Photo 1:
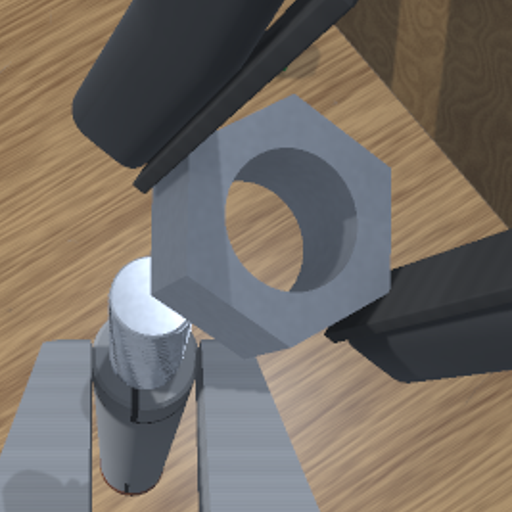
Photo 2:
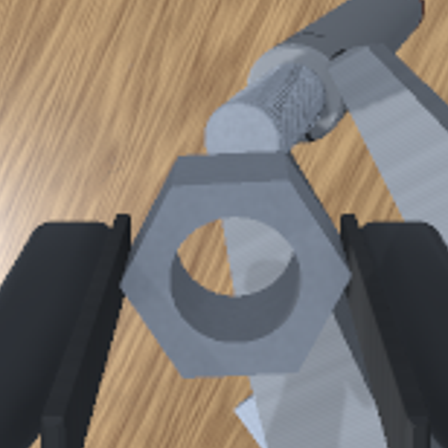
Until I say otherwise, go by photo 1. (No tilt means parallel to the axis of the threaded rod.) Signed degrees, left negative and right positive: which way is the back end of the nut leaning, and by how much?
+17.5°

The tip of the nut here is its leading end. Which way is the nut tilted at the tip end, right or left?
Left

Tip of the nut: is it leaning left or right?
Left.

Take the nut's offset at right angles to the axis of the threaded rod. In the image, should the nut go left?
Yes

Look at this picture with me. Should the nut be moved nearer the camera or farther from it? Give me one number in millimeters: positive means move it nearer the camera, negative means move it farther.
-3 mm

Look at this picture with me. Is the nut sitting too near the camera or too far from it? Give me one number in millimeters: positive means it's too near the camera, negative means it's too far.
+3 mm

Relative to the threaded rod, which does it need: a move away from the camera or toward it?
away

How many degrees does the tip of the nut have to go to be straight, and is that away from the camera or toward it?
5.7°, toward the camera
